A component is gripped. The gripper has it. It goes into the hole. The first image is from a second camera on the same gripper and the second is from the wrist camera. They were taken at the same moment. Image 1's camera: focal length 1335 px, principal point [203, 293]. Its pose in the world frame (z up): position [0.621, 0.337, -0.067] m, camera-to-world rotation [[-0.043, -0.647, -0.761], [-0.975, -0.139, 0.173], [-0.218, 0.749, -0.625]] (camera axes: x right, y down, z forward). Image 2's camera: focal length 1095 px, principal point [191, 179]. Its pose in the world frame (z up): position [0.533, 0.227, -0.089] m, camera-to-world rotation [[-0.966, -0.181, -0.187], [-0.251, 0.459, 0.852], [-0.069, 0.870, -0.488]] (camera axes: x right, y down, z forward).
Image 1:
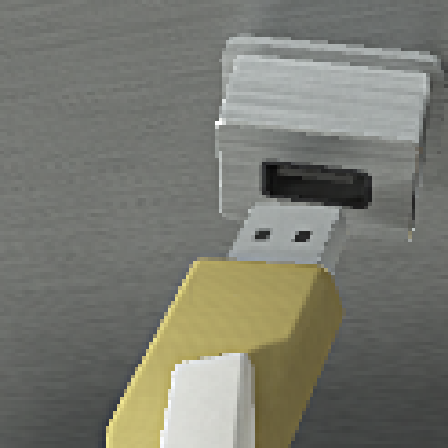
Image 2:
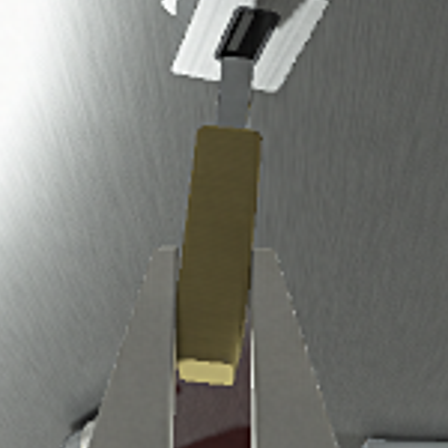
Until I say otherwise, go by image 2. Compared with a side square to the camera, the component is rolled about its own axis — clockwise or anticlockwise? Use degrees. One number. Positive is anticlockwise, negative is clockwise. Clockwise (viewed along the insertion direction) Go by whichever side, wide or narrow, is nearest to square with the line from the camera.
+2

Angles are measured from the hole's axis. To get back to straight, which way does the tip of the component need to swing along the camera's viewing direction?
Away from the camera

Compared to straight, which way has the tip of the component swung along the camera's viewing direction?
Toward the camera

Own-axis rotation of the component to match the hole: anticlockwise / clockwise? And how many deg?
clockwise, 15°

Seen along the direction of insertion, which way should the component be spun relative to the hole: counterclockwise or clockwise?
It should be spun clockwise.

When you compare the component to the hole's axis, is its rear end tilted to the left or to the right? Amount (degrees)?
left, 3°

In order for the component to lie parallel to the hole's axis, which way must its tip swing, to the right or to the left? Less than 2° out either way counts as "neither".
left

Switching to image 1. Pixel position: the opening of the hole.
[315, 184]

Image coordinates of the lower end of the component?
[301, 217]

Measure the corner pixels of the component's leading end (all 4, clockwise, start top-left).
[253, 202], [342, 205], [350, 232], [263, 228]

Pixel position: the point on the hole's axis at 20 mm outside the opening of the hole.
[287, 302]

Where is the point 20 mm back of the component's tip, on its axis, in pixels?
[246, 335]

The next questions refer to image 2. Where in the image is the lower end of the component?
[238, 75]

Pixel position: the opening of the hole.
[245, 37]

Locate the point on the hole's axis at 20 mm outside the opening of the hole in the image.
[239, 152]

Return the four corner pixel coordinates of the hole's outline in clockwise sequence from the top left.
[240, 8], [275, 16], [250, 64], [217, 57]

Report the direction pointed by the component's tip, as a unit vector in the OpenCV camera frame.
[0.11, -0.93, 0.35]

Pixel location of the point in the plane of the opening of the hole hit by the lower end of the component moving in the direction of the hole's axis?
[240, 38]

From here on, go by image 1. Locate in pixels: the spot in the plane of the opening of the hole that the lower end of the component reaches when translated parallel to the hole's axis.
[310, 179]

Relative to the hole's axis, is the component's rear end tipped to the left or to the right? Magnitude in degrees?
left, 9°

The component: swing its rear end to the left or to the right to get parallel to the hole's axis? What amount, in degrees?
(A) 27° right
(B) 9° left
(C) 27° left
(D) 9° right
D
